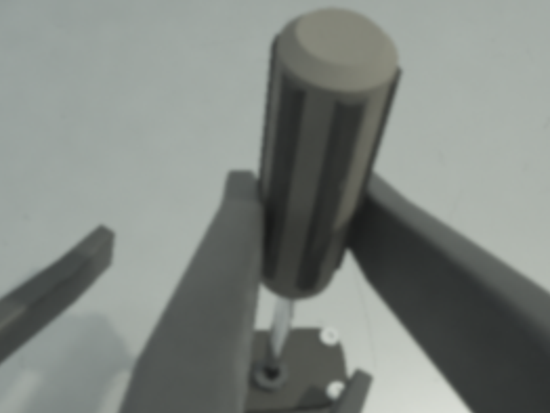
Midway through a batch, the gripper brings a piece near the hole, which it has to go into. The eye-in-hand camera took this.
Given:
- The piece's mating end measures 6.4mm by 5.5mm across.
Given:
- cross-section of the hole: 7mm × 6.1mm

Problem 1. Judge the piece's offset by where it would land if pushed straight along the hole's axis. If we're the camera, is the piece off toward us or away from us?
away from us
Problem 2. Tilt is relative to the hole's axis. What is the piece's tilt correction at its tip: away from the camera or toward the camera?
The tip needs 2° away from the camera.
